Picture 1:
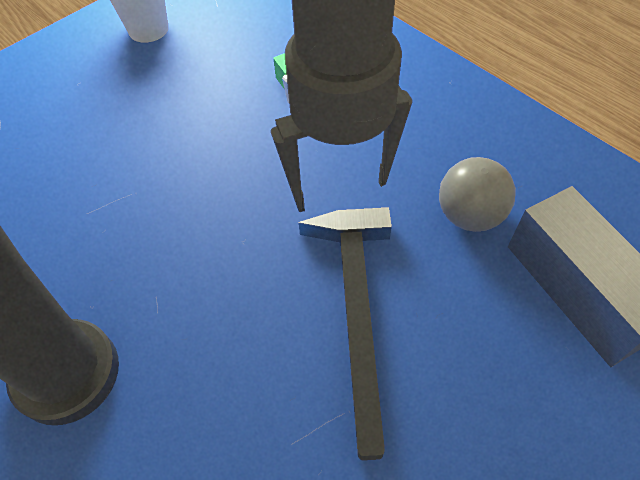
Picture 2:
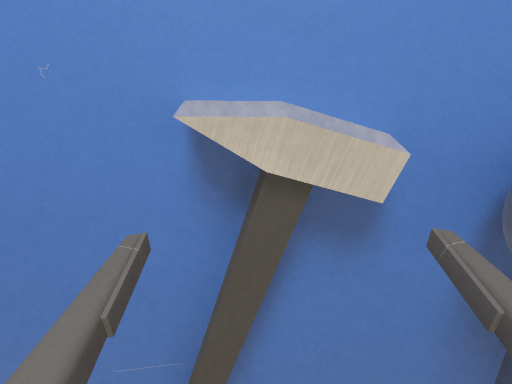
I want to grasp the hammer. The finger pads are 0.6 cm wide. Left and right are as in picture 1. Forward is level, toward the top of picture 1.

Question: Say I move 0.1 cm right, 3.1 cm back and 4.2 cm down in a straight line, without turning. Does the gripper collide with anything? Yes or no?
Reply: No
